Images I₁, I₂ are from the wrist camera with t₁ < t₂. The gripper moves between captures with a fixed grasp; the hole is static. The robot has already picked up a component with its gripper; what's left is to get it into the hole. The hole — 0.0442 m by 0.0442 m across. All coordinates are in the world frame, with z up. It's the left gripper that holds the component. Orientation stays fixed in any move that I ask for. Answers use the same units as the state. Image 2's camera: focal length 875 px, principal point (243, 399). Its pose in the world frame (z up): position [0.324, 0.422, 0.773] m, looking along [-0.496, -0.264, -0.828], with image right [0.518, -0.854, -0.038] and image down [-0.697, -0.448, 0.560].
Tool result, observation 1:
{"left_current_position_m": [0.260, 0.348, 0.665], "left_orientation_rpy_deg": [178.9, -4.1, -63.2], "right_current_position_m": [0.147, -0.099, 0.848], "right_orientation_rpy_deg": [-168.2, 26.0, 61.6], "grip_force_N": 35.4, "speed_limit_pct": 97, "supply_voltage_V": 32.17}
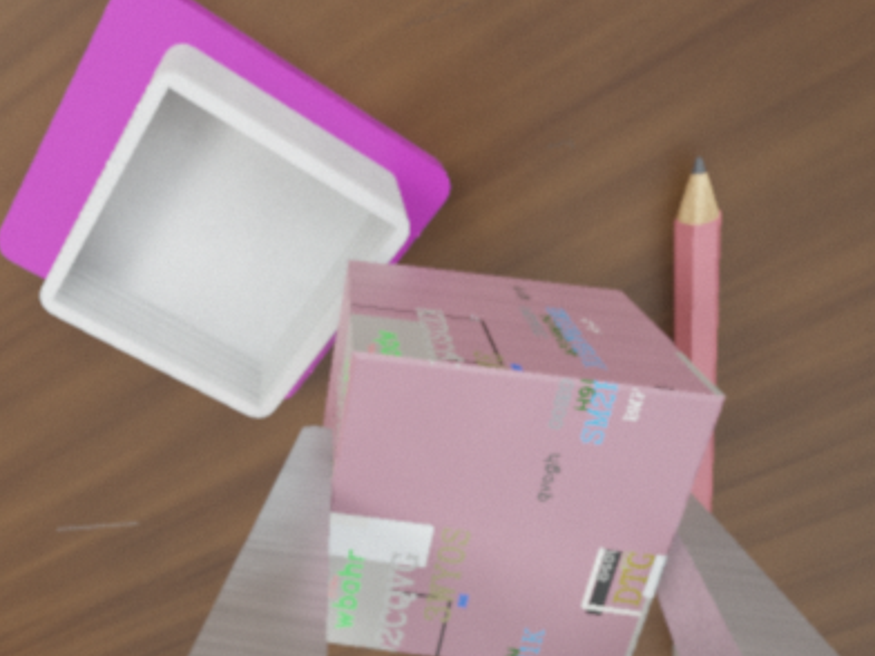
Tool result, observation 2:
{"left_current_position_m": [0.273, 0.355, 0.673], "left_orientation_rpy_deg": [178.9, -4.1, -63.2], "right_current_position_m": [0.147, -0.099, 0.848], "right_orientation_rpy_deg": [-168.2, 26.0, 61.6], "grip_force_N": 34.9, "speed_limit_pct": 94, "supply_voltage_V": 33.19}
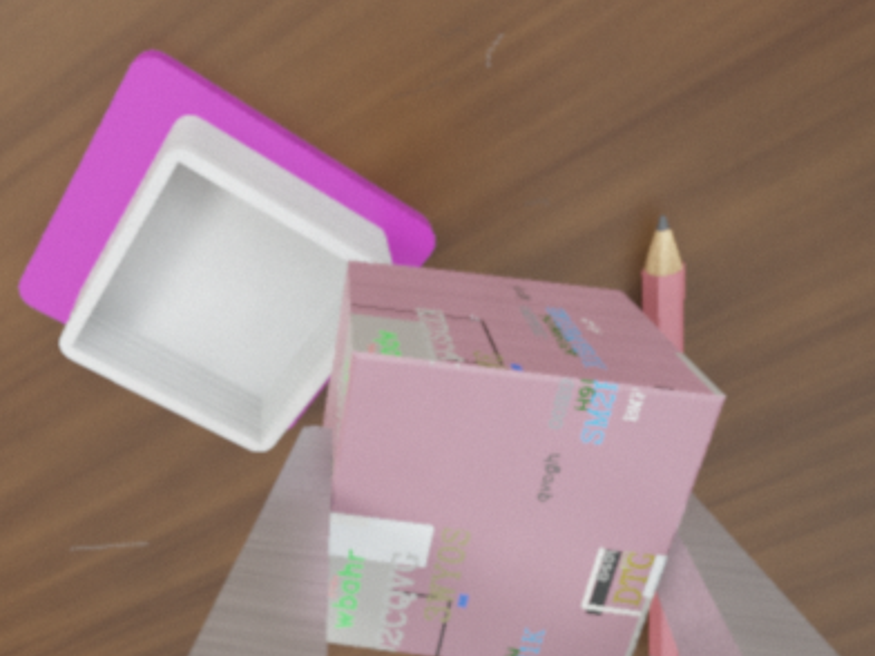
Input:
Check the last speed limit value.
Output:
94%
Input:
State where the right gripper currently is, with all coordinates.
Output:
[0.147, -0.099, 0.848]
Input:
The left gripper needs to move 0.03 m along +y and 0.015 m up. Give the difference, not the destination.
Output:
[0.000, 0.030, 0.015]
